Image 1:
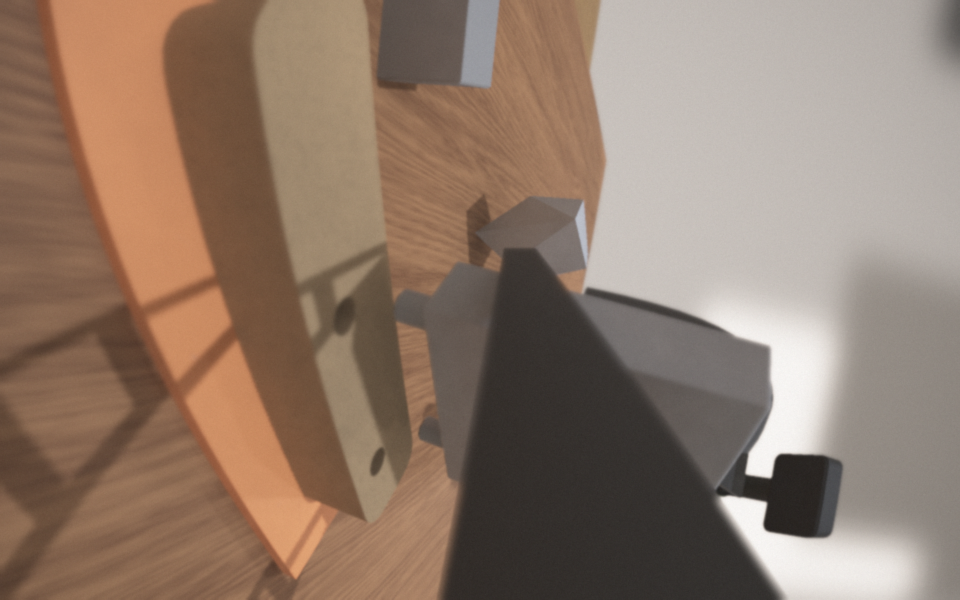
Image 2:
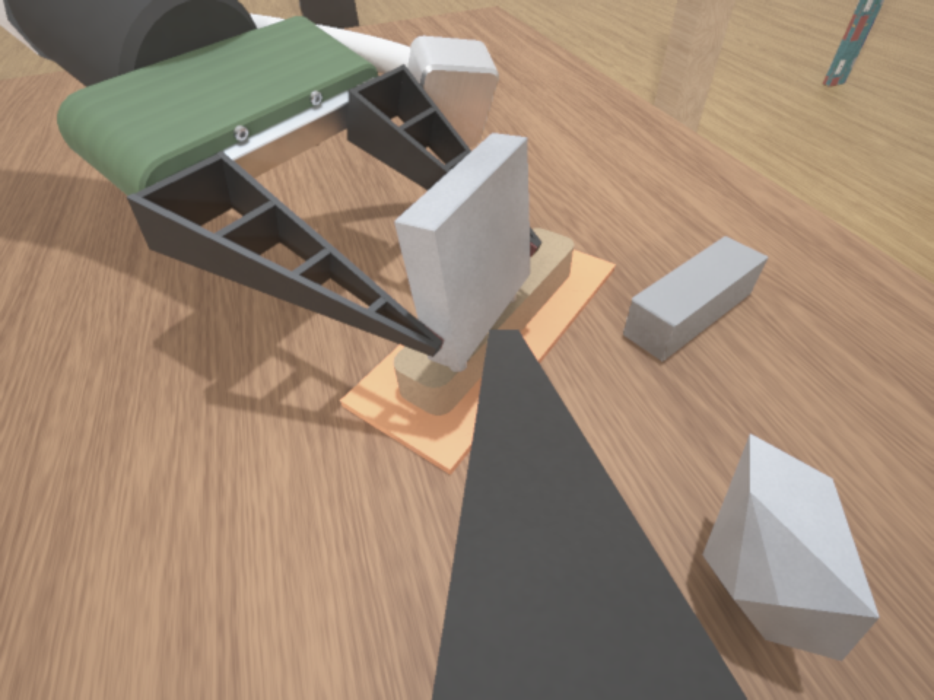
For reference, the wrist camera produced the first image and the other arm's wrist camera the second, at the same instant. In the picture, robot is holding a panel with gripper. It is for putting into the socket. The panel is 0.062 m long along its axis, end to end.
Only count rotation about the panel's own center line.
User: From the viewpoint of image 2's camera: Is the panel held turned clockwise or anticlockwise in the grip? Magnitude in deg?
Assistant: Anticlockwise, 6°

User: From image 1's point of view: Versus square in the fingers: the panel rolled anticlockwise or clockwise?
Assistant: Anticlockwise

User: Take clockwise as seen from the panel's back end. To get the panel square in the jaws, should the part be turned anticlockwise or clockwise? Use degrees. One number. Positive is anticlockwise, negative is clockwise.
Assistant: -6
